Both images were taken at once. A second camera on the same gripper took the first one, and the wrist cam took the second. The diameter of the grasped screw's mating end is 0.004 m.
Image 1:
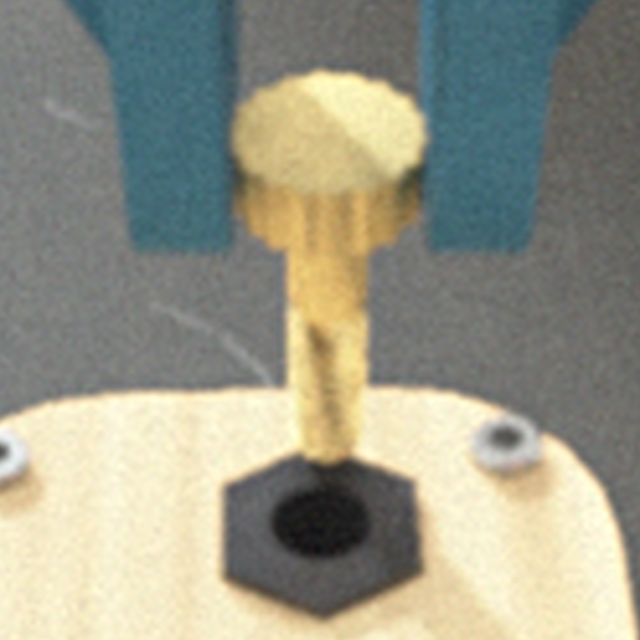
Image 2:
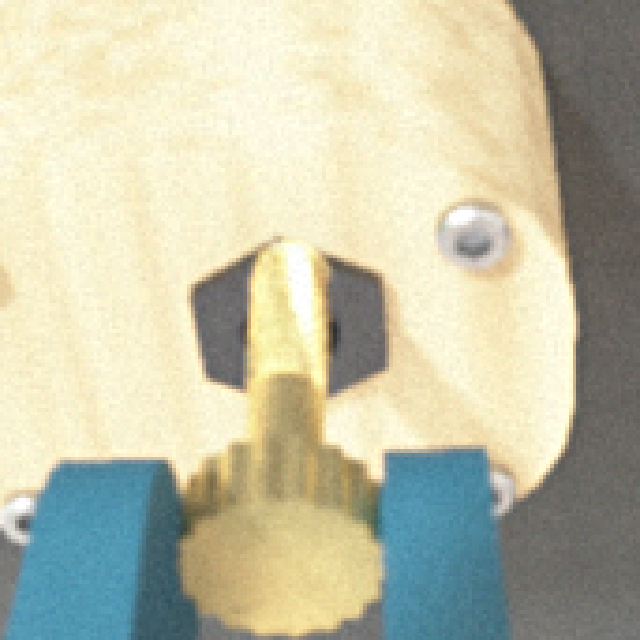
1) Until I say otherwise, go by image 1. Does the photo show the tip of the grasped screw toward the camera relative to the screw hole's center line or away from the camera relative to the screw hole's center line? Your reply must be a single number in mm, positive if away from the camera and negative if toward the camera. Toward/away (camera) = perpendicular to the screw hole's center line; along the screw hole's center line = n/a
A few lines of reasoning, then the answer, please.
Image 1: tip at x=327, y=435, screw hole at x=320, y=522
Image 2: tip at x=290, y=269, screw hole at x=290, y=334
Let g be the gap along the axis, d the offset away from image 1's camera, and s the offset to the right in image 1
s ≈ 0.4 mm
In image 1 it looks 4.8 mm out along the axis: 0.68 g + 0.74 d = 4.8
In image 2 it looks -3.5 mm out along the axis: 0.67 g - 0.74 d - 0.07 s = -3.5
Solving: g = 1.0 mm, d = 5.6 mm
Answer: 5.6

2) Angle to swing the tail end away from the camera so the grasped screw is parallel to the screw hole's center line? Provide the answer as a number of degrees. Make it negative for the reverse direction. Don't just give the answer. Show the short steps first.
Tip at x=327, y=435
20 mm back along its center line: x=327, y=149
If it were straight, that would be at x=327, y=149
The difference has a component of 0.0 px away from the camera
At about 12.71 px/mm, that's 0.0 / 12.71 = 0.0 mm
Its tail end leans asin(0.0 / 20) = 0° that way
Answer: 0
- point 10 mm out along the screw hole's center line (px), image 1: x=320, y=388
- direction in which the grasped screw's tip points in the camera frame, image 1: [0.00, 0.72, 0.69]
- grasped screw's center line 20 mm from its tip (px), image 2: x=282, y=552
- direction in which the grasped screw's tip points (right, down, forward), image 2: [-0.02, -0.74, 0.68]
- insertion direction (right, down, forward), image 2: [-0.02, -0.74, 0.68]
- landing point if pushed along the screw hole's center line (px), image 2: x=290, y=256
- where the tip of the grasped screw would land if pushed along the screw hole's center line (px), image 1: x=328, y=447
